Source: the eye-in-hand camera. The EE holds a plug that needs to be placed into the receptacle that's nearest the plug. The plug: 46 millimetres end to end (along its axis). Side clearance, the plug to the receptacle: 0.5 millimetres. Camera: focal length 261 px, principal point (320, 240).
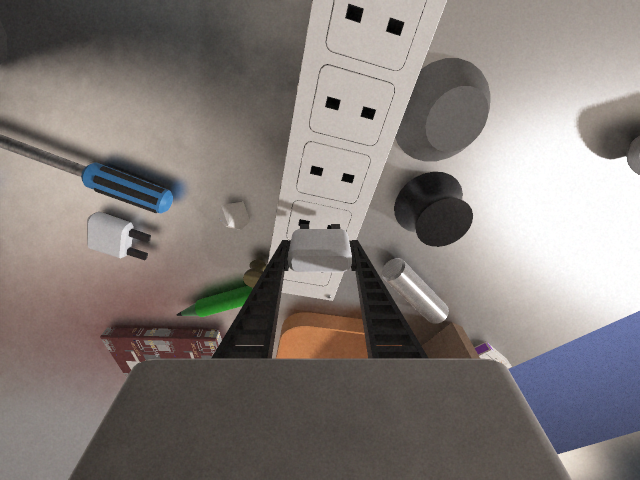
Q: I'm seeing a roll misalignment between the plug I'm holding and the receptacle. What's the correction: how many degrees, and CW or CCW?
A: 14° CW

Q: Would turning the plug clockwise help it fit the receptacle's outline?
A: Yes.

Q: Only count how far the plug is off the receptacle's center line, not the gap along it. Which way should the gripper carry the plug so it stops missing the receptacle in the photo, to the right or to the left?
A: It should carry it to the left.

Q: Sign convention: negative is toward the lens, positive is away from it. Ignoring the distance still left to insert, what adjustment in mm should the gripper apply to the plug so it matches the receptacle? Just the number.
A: 5

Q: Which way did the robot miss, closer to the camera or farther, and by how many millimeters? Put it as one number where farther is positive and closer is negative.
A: -5 mm

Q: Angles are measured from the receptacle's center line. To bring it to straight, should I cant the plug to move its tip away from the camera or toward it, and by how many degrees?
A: Tip toward the camera, 3°
